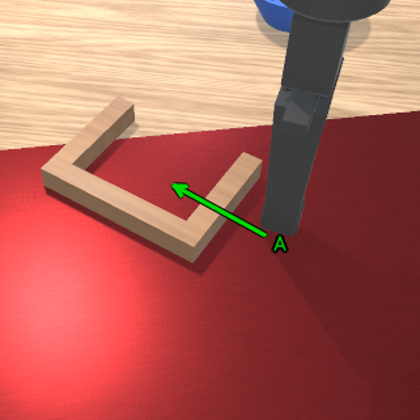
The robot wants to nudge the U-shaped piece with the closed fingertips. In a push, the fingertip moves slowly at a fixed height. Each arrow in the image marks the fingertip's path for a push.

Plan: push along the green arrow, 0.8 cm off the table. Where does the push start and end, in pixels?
From (264, 235) to (174, 185)

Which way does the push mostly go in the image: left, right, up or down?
left

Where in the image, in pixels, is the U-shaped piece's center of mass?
(141, 184)

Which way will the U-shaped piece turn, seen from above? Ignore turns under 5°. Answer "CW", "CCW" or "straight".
CCW
